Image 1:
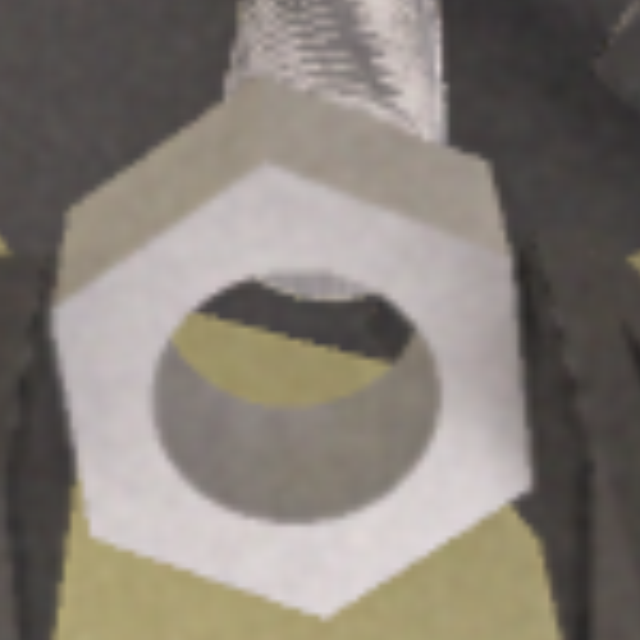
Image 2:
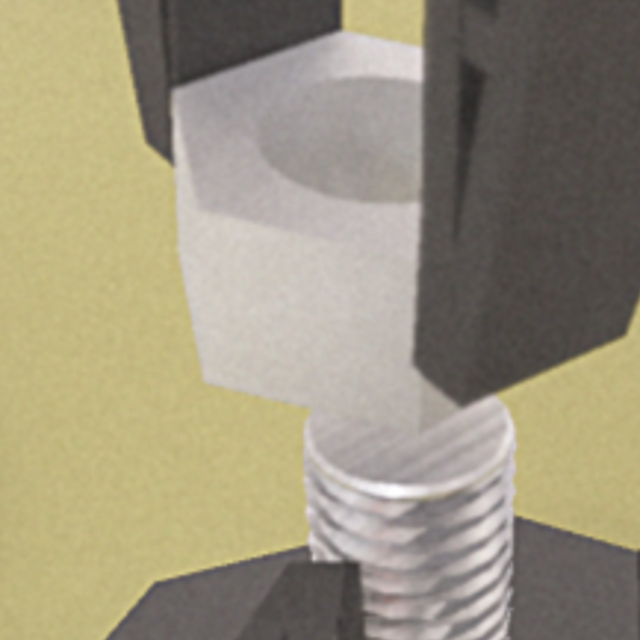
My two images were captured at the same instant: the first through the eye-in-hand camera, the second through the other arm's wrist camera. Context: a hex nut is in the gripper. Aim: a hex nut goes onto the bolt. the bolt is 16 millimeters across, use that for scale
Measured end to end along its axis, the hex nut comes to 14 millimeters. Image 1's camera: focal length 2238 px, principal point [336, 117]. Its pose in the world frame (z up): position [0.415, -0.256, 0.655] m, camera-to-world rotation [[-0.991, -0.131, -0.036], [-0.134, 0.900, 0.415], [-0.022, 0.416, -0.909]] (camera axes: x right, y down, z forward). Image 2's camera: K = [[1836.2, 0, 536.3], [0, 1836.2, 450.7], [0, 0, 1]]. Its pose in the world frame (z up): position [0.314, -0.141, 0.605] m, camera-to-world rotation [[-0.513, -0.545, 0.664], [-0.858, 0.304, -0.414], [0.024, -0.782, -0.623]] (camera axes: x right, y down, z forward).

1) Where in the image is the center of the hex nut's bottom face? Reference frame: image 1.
[292, 291]
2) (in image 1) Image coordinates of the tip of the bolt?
[328, 202]
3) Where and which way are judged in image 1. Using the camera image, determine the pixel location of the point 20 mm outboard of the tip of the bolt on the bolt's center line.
[320, 358]
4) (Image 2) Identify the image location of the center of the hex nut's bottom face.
[375, 305]
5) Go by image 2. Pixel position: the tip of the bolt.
[408, 424]
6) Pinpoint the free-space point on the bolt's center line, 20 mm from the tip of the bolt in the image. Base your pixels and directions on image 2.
[403, 187]
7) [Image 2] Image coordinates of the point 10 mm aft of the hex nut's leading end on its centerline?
[379, 183]
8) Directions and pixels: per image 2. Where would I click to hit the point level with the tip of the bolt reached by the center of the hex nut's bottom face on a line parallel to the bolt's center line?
[379, 417]
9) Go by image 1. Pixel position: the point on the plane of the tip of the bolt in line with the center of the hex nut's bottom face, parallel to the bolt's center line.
[298, 218]
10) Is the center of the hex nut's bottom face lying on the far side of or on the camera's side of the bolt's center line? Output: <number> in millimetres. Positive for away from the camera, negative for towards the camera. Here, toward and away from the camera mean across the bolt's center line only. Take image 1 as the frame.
1.4
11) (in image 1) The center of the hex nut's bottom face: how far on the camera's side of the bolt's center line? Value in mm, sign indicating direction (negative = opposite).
-1.4
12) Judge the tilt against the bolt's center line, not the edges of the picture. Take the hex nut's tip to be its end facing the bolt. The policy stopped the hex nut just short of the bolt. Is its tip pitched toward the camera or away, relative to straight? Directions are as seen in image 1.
Its tip is pitched away from the camera.
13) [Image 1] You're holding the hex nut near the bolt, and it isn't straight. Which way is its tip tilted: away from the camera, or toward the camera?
away
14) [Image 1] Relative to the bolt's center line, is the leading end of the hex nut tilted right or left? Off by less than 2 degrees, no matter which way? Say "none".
left
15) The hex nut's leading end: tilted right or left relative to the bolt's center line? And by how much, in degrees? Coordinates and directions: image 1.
left, 3 degrees
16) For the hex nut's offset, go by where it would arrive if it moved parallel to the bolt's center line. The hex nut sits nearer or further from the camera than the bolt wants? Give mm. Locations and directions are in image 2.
Further, 1.0 mm.
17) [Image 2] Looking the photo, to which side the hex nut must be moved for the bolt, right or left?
Right
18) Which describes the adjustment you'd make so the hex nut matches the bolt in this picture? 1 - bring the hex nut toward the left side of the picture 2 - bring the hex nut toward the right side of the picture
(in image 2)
2
